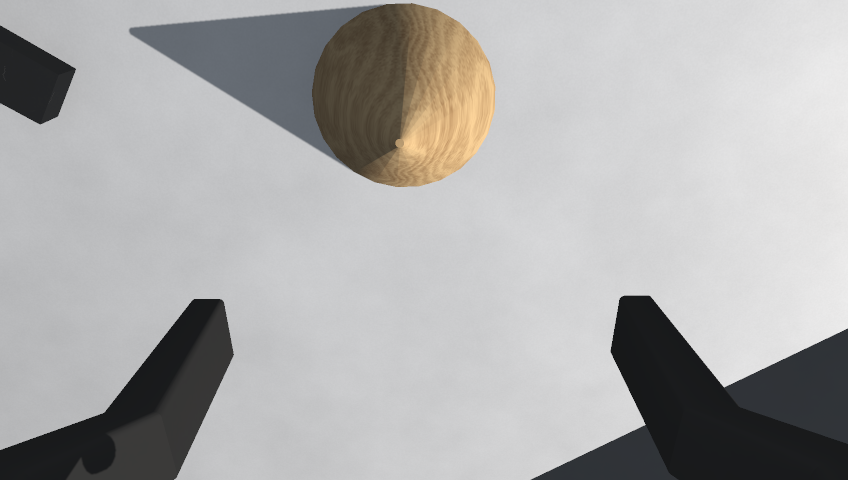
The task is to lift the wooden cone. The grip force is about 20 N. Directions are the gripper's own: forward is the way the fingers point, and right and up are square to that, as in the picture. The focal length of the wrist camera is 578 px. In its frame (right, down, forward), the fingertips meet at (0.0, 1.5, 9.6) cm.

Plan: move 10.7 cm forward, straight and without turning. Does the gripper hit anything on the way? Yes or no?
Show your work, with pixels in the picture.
Path of the gripper's tip: (422, 327) to (420, 139)
Height above the table: 15.1 cm to 4.3 cm
Nothing is in the way.
Answer: No

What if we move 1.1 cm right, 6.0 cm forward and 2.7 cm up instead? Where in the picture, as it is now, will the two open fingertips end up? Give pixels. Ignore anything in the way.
(331, 89) and (600, 87)

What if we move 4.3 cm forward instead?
(283, 219) and (558, 217)

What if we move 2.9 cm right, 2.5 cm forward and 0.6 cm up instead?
(405, 231) and (725, 229)
